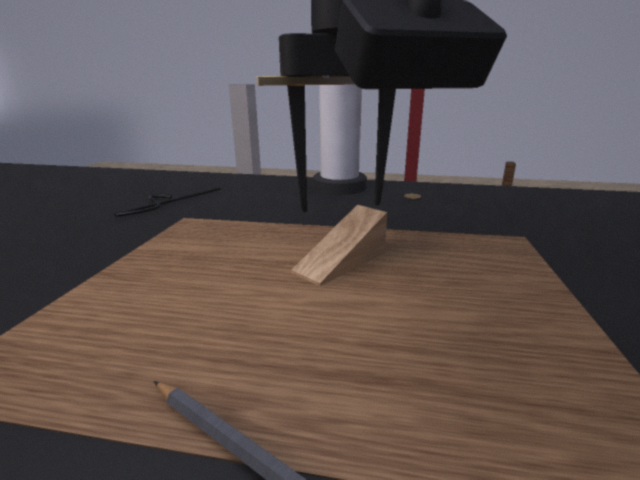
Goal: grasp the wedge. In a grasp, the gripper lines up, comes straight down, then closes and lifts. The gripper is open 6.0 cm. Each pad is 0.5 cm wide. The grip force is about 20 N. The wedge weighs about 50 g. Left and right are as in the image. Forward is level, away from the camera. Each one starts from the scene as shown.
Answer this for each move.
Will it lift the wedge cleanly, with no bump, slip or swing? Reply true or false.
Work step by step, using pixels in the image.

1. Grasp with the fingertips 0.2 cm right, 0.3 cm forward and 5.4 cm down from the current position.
Open fingertips: (310, 268) and (373, 260)
Their height above the table: 1.1 cm
Way in: clear.
The fingers overlap it by 0.6 cm from their tips.
They meet a corner or a slope.
That's too steep for friction to hold.
Answer: false

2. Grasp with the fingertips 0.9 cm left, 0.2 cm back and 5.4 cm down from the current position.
Open fingertips: (298, 271) and (362, 263)
Their height above the table: 1.1 cm
Way in: clear.
The fingers overlap it by 0.3 cm from their tips.
They meet a corner or a slope.
That's too steep for friction to hold.
Answer: false

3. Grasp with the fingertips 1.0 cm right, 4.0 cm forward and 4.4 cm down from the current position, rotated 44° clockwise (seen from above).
Open fingertips: (322, 233) and (378, 244)
Their height above the table: 2.1 cm
Way in: clear.
The fingers overlap it by 1.2 cm from their tips.
Width at the pads: 3.8 cm
Once gripped, the pads press on it about 15° from head-on.
Weight: about 50 g
Center of mass: (350, 244), 0.3 cm horizontally from the middle of where it's gripped
The pads can hold that.
Answer: true

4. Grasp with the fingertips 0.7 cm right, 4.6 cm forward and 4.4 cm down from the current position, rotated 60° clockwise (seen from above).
Open fingertips: (323, 229) and (369, 244)
Their height above the table: 2.1 cm
Way in: clear.
The fingers overlap it by 1.0 cm from their tips.
Width at the pads: 3.6 cm
Once gripped, the pads press on it head-on.
Weight: about 50 g
Center of mass: (350, 244), 0.1 cm horizontally from the middle of where it's gripped
The pads can hold that.
Answer: true

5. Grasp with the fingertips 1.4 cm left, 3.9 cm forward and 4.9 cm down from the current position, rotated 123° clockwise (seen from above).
Open fingertips: (315, 256) and (333, 233)
Their height above the table: 1.6 cm
Way in: clear.
The fingers overlap it by 1.0 cm from their tips.
They meet a corner or a slope.
That's too steep for friction to hold.
Answer: false

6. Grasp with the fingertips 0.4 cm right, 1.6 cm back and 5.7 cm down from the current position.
Open fingertips: (312, 281) and (378, 272)
Their height above the table: 0.8 cm
Way in: clear.
Between the pads: nothing. They close 0.9 cm to the side of it.
Answer: false

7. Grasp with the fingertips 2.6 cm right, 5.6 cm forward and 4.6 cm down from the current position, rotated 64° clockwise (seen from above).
Open fingertips: (342, 226) and (386, 242)
Their height above the table: 1.9 cm
Way in: clear.
The fingers overlap it by 2.2 cm from their tips.
Width at the pads: 3.6 cm
Once gripped, the pads press on it about 5° from head-on.
Weight: about 50 g
Center of mass: (350, 244), 2.2 cm horizontally from the middle of where it's gripped
The pads can hold that.
Answer: true

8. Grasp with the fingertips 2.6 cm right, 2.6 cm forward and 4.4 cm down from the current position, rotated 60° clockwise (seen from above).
Open fingertips: (342, 235) and (393, 252)
Their height above the table: 2.1 cm
Way in: a finger hits the wedge at (341, 225).
Answer: false
